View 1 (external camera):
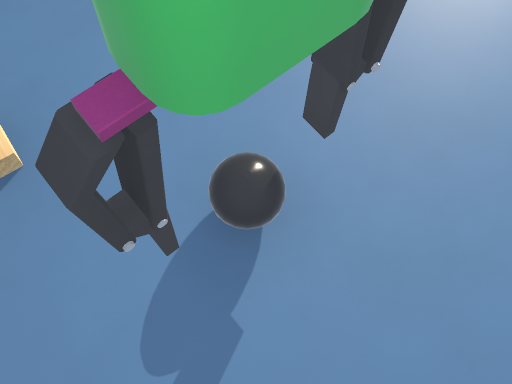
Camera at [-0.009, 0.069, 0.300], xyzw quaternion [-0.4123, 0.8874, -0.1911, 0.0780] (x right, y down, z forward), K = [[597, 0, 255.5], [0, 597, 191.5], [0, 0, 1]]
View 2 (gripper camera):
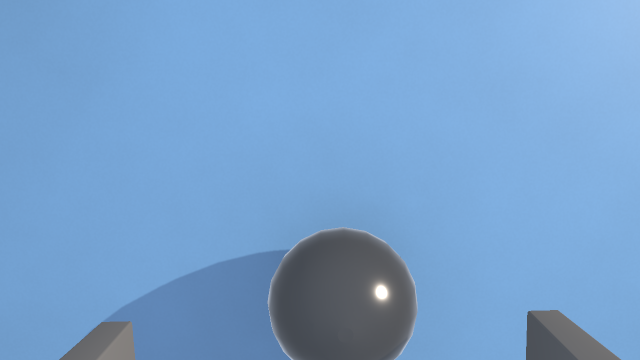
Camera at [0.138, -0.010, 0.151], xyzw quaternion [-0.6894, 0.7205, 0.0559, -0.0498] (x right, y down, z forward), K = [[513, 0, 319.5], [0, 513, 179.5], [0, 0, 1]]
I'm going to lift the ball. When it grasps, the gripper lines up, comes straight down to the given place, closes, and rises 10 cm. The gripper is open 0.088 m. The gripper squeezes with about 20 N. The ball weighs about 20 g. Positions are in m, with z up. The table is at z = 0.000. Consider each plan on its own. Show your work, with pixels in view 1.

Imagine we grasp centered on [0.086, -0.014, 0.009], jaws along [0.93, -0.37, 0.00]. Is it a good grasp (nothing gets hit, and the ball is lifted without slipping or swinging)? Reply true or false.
Open fingertips: [222, 127] and [275, 272]
Their height above the table: 0.009 m
Way in: clear.
The fingers overlap it by 0.031 m from their tips.
Width at the pads: 0.039 m
Once gripped, the pads press on it head-on.
Weight: about 20 g
Center of mass: [247, 190], 0.001 m horizontally from the middle of where it's gripped
The pads can hold that.
Answer: true

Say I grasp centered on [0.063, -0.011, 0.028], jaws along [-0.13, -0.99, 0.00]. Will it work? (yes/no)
Open fingertips: [196, 263] and [346, 173]
Their height above the table: 0.028 m
Way in: clear.
The fingers overlap it by 0.006 m from their tips.
They meet a corner or a slope.
That's too steep for friction to hold.
Answer: no
